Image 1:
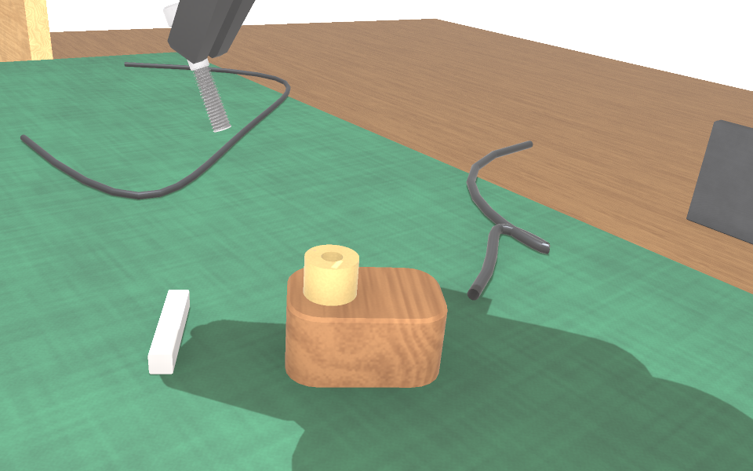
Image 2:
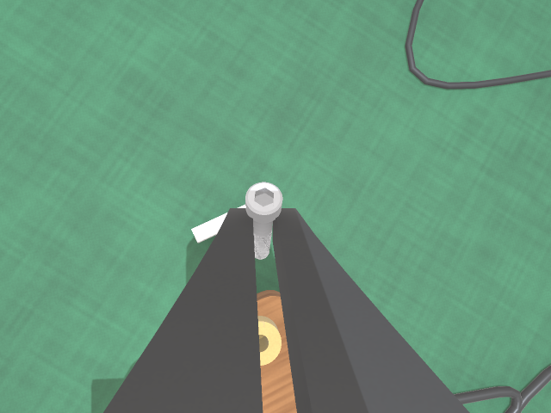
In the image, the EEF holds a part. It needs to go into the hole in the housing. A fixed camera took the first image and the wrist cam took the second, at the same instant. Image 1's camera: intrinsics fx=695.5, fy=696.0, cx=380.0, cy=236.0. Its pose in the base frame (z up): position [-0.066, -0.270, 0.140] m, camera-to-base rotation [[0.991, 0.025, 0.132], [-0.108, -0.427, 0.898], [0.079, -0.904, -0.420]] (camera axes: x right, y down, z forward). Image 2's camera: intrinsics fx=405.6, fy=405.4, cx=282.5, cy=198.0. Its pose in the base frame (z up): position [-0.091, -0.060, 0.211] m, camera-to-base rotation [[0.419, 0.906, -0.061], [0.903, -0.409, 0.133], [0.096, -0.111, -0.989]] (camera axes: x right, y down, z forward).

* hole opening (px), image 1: [332, 256]
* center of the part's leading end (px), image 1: [222, 129]
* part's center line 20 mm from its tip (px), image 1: [199, 66]
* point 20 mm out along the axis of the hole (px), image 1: [335, 198]
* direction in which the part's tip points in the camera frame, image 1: [0.27, 0.91, 0.31]
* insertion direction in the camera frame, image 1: [-0.08, 0.90, 0.42]
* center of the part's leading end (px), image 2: [260, 251]
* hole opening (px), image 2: [260, 343]
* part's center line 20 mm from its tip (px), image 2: [262, 227]
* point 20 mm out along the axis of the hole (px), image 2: [262, 356]
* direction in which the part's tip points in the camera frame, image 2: [-0.07, 0.46, 0.88]
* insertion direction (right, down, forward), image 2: [-0.10, 0.11, 0.99]
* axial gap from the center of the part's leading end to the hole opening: 36.1 mm
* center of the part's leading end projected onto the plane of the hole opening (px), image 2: [256, 249]
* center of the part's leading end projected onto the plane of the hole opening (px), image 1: [224, 234]
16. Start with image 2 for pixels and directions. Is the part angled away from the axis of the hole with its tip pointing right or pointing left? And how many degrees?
1.0° right
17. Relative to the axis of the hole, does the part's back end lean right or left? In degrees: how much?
1.0° left
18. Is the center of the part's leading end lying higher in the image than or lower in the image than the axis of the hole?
higher
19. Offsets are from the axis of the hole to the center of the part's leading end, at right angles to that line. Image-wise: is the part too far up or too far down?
Too far up
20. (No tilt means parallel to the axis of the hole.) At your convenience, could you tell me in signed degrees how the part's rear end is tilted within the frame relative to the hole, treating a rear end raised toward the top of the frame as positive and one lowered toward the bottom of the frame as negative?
+21.3°
